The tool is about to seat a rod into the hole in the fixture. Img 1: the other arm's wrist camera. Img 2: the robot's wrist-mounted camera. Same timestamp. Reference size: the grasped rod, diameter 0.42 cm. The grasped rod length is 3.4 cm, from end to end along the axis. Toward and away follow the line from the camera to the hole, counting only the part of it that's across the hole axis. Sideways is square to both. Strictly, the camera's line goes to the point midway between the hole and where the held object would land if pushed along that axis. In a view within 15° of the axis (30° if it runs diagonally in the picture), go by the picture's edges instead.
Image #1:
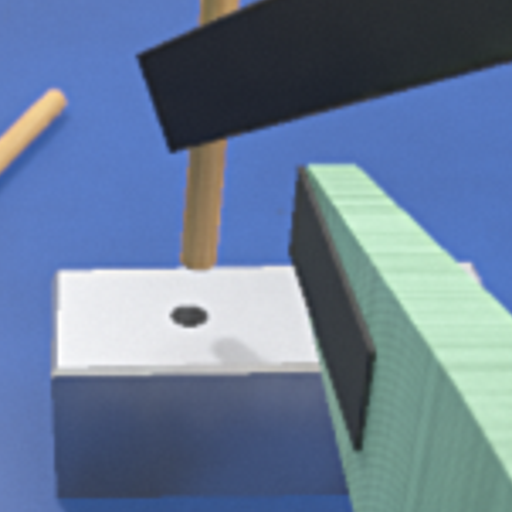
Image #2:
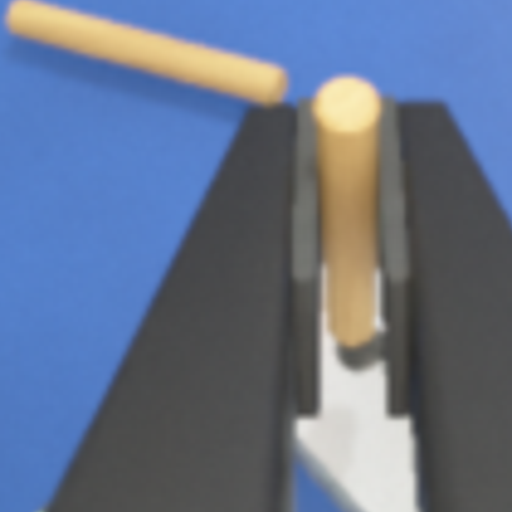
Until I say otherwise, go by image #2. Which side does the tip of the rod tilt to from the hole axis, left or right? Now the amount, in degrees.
10° left
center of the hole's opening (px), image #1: [189, 316]
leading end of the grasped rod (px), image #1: [197, 265]
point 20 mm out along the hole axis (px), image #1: [192, 171]
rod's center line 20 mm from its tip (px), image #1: [211, 101]
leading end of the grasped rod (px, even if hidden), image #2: [351, 324]
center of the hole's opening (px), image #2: [360, 347]
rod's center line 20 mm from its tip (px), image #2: [349, 208]
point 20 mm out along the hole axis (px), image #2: [315, 256]
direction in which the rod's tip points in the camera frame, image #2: [0.02, 0.50, 0.86]
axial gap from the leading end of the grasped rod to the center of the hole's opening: 7.3 mm
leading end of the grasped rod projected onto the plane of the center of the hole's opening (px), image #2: [366, 354]
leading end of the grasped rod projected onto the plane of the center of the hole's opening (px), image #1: [196, 316]
